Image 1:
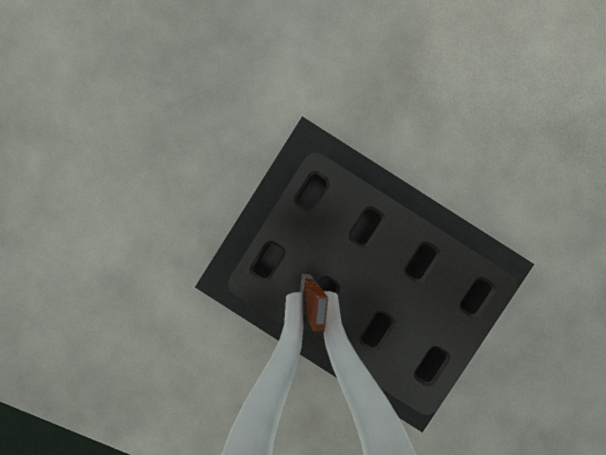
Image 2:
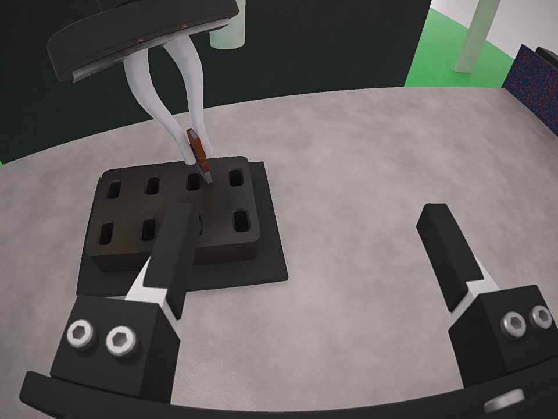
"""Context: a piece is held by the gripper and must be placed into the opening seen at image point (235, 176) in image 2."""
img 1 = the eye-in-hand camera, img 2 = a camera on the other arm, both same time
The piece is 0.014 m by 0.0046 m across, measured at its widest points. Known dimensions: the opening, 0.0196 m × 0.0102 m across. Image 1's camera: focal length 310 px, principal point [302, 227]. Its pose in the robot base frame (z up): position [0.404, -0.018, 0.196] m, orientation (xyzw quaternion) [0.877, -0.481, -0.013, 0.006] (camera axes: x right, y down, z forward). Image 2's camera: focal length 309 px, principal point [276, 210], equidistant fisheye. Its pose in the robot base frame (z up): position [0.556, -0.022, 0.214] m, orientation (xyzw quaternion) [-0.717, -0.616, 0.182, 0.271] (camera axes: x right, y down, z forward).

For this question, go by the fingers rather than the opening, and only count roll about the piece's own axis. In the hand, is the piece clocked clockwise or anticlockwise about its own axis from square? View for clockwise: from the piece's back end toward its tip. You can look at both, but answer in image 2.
clockwise
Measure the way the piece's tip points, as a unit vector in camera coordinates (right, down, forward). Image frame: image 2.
[0.02, 0.54, 0.84]
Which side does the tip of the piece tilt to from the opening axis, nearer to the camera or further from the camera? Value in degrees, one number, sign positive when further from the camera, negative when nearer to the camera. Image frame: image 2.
4
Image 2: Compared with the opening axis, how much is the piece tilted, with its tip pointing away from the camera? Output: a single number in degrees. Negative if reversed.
4
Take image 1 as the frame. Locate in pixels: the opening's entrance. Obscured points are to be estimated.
[267, 261]
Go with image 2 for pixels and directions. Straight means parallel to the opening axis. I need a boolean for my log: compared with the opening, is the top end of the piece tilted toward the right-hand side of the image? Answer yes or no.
no
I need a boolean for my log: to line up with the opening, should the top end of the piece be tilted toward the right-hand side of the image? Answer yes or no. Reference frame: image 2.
yes
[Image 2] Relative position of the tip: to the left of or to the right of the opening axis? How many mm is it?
left, 24.8 mm
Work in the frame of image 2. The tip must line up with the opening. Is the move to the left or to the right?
right
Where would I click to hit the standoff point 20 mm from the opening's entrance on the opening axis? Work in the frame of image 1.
[262, 266]
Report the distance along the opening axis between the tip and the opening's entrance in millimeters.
0.8 mm
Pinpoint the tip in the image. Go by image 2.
[206, 178]
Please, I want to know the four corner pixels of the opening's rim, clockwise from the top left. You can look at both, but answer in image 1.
[269, 241], [284, 251], [265, 280], [250, 271]
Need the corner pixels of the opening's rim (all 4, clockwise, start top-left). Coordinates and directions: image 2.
[228, 169], [240, 168], [242, 184], [230, 185]
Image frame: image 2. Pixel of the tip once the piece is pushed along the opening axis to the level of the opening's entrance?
[206, 178]
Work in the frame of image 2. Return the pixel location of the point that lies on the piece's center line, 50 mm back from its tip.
[193, 135]
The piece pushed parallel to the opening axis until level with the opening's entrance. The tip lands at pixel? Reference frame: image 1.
[304, 286]
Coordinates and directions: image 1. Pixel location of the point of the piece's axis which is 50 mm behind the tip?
[320, 313]
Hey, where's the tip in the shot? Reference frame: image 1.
[304, 286]
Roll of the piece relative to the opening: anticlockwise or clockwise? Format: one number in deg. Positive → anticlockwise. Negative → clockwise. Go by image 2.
26
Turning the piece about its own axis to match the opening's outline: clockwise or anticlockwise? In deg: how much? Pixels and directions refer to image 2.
clockwise, 26 degrees
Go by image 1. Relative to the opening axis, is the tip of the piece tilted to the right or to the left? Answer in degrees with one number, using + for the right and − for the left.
-8
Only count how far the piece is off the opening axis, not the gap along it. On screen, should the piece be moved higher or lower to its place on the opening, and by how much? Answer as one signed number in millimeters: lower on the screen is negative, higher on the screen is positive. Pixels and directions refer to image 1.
+13.9 mm
